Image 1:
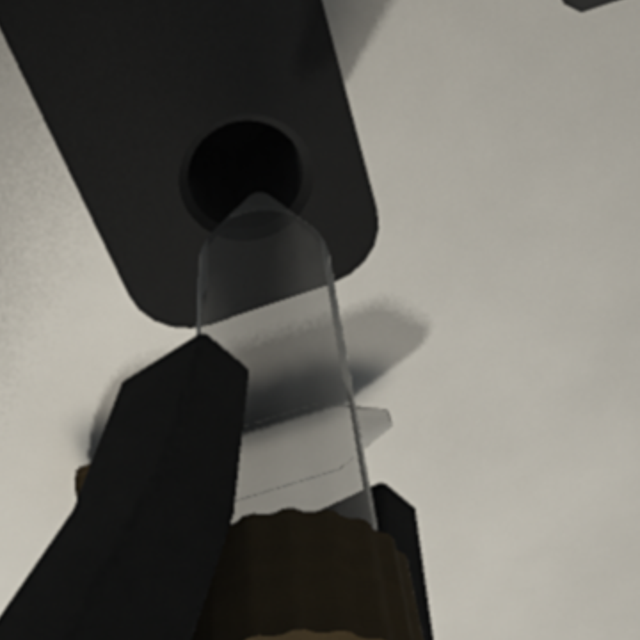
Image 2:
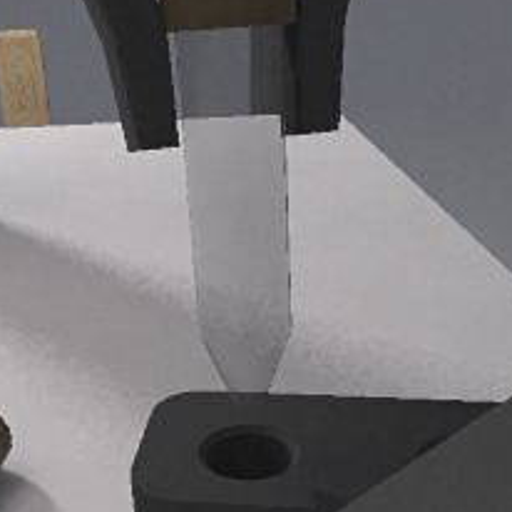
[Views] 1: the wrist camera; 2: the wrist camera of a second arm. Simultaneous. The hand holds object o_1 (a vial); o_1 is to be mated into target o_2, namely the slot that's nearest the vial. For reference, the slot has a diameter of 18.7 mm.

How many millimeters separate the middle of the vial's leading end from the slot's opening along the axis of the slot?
10.7 mm
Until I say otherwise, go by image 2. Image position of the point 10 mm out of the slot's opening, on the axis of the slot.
x=248, y=409
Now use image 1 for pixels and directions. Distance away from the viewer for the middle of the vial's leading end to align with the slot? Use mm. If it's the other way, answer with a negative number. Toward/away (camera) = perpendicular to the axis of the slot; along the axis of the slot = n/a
+0.4
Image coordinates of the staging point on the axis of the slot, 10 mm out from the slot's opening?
x=254, y=207
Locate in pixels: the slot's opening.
x=247, y=180
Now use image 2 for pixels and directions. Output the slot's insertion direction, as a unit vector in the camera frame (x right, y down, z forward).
[0.02, 0.82, 0.57]
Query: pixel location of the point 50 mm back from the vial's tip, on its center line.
x=234, y=146
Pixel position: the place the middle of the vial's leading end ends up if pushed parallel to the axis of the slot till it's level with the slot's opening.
x=250, y=453
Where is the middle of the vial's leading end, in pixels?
x=250, y=408
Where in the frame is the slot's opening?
x=249, y=451
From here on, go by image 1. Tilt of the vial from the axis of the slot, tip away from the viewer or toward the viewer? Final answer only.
toward
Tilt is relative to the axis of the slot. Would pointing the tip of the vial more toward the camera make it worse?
Yes
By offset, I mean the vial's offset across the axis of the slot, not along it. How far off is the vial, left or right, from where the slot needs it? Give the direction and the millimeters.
0.8 mm right
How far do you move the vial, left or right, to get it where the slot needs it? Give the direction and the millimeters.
0.8 mm left
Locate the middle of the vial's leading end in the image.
x=259, y=205
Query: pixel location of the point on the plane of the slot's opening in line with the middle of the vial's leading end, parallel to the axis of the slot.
x=251, y=176
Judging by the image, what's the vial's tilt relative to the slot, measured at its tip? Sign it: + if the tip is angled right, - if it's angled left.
6.3°
